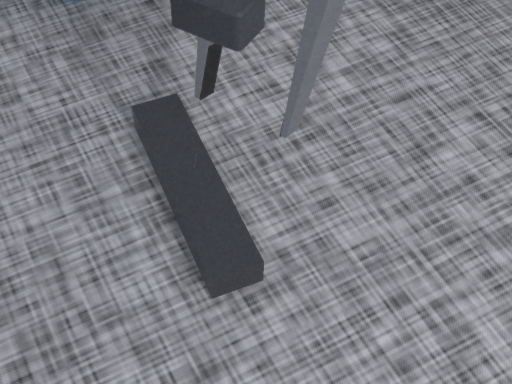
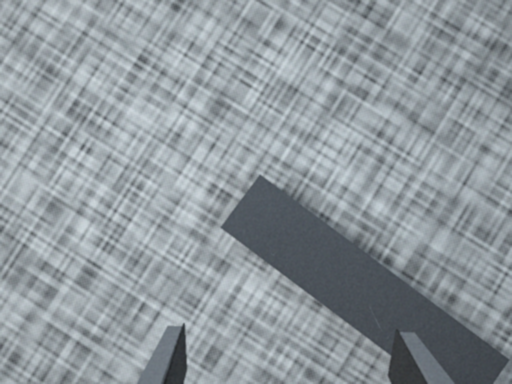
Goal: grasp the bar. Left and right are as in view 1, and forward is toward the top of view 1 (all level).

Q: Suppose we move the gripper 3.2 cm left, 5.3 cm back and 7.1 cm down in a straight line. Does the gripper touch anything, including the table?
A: No.
